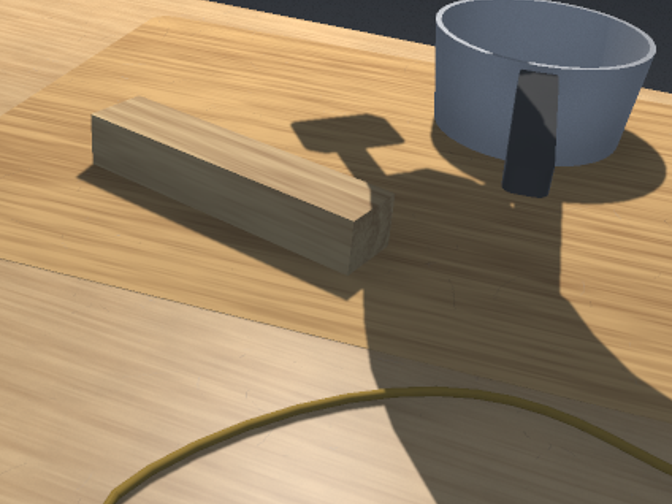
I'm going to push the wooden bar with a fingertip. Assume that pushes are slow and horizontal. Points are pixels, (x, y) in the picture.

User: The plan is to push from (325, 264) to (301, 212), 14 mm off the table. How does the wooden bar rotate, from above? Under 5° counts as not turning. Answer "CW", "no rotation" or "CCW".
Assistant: CCW
